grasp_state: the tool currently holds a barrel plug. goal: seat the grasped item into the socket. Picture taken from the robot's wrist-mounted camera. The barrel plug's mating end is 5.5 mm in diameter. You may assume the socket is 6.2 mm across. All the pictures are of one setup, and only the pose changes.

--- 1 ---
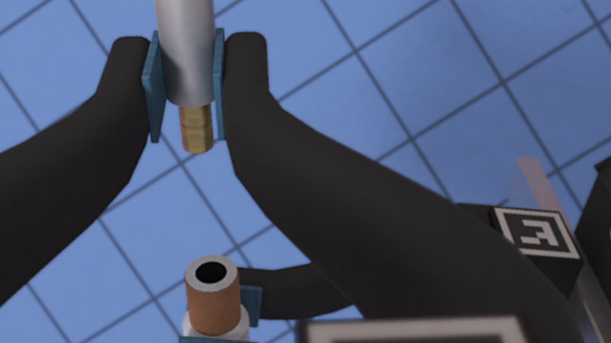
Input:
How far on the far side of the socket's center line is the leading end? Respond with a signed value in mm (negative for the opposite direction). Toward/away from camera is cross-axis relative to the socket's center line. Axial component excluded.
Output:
0.0
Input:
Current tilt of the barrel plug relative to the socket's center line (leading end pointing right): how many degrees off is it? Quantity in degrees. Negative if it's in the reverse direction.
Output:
0
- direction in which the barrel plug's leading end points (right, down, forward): [0.04, 0.85, 0.53]

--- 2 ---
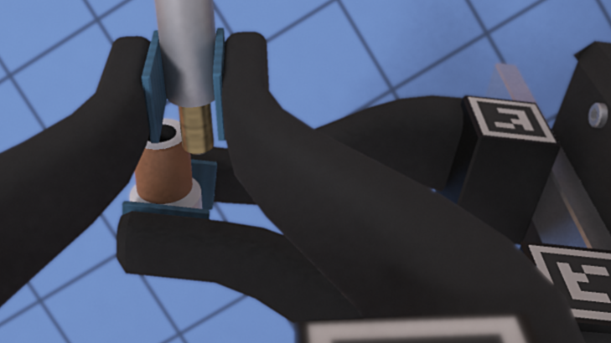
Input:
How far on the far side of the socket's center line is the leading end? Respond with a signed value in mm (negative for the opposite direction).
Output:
-6.8
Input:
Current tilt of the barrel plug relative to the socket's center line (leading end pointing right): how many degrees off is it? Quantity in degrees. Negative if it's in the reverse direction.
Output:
+2
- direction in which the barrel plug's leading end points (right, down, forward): [0.04, 0.85, 0.53]

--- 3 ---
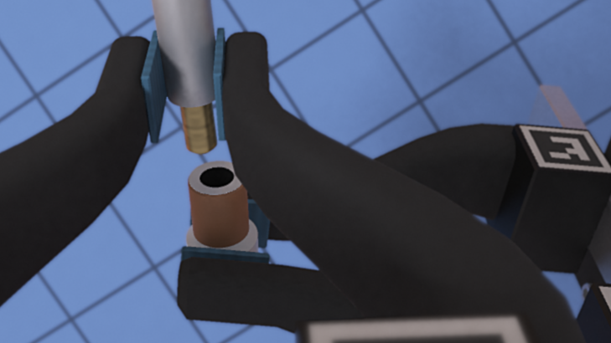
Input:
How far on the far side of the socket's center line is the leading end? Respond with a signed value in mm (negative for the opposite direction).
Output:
-0.5
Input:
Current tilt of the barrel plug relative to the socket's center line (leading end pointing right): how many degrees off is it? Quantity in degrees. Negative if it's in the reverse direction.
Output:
+2
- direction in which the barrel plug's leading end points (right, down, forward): [0.07, 0.85, 0.53]

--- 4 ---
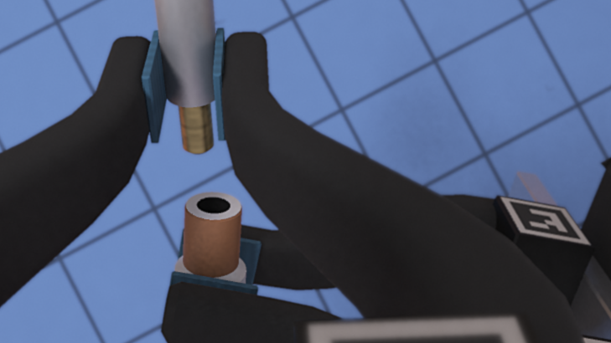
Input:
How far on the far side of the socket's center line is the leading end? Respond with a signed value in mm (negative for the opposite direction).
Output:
-2.1
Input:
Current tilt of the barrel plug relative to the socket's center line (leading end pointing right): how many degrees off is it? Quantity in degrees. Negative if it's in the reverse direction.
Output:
+6
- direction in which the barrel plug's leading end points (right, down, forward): [0.04, 0.85, 0.53]

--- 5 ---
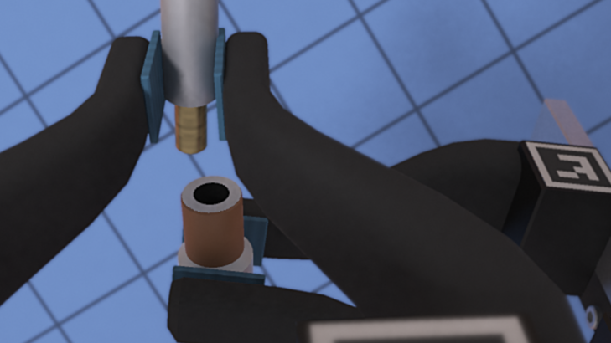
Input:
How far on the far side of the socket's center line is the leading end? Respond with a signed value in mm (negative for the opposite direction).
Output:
+6.1
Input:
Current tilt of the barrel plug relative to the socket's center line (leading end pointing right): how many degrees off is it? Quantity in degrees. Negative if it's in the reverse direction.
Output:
-3
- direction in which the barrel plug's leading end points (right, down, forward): [-0.04, 0.85, 0.53]

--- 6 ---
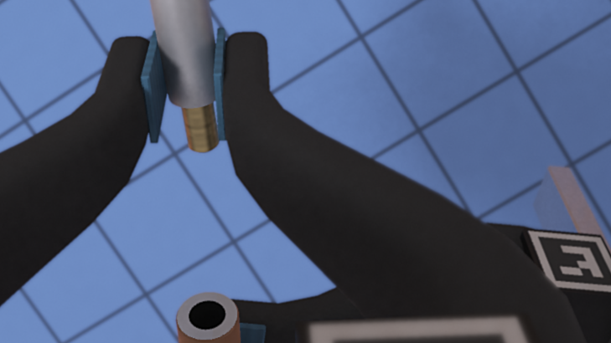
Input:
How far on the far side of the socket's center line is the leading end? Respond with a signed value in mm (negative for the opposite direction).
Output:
+19.5
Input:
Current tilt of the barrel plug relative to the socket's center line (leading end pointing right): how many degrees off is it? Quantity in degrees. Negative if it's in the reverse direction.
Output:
+4
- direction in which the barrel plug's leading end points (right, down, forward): [0.09, 0.82, 0.56]
